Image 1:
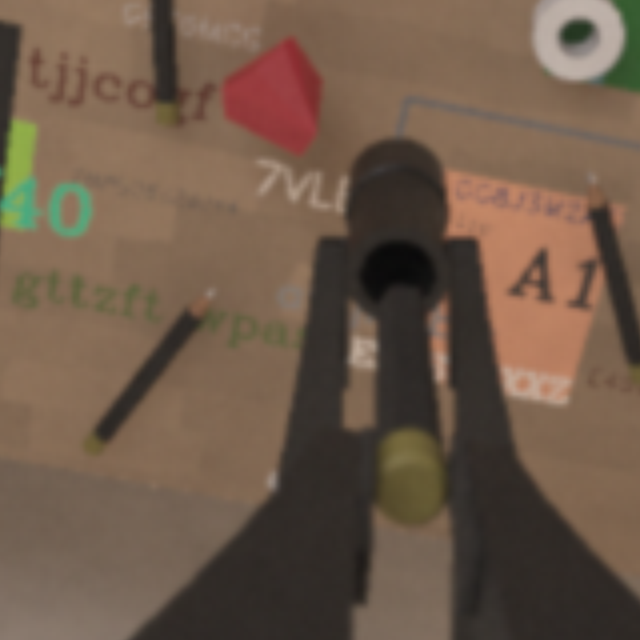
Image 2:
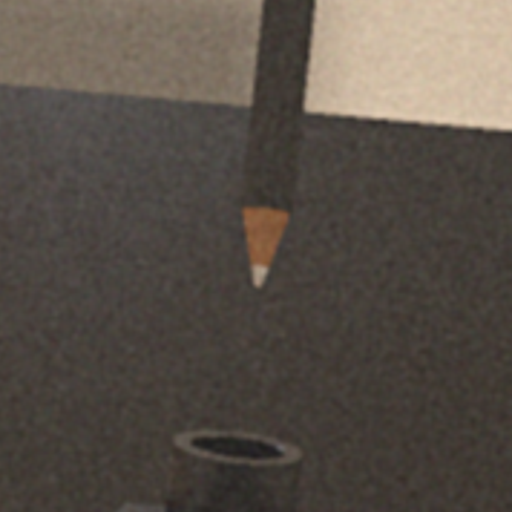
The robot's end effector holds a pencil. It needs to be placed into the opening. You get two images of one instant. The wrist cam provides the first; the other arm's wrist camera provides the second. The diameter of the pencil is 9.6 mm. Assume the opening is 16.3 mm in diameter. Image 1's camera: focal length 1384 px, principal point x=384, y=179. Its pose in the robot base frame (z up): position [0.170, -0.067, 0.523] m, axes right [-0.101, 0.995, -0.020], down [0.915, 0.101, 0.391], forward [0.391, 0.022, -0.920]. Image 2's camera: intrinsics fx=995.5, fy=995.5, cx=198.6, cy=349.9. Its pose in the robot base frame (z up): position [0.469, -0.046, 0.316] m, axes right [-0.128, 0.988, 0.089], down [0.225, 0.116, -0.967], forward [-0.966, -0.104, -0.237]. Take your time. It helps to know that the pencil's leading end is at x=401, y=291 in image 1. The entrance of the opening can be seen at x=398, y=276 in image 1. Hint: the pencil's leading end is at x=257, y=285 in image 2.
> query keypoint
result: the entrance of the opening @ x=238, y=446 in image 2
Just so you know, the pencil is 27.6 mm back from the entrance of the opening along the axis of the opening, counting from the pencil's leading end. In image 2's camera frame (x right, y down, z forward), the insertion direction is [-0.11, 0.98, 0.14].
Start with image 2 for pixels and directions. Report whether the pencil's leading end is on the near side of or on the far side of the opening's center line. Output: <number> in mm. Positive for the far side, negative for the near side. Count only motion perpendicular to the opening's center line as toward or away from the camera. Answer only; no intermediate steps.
8

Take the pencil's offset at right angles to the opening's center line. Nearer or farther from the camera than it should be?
farther

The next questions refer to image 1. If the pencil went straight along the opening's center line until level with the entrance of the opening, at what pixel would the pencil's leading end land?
x=401, y=242

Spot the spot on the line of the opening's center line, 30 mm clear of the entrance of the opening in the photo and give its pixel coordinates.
x=398, y=333

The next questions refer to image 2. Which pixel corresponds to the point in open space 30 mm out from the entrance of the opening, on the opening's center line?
x=257, y=274

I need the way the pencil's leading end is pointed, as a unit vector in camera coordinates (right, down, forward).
[-0.11, 0.99, 0.00]

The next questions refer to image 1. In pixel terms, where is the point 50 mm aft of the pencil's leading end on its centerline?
x=405, y=368

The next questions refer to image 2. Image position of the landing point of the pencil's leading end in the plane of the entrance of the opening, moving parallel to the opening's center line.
x=240, y=436

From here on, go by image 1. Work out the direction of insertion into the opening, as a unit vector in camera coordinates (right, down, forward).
[0.01, -0.30, 0.95]

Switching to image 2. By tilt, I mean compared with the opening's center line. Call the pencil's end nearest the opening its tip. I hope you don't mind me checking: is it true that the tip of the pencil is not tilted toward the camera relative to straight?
No

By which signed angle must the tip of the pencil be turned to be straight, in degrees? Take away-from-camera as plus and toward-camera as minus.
+8°

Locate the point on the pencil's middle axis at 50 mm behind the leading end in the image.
x=289, y=5

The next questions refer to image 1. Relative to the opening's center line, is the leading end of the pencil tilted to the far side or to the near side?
Far side

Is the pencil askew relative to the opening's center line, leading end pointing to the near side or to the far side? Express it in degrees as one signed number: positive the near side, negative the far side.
-8
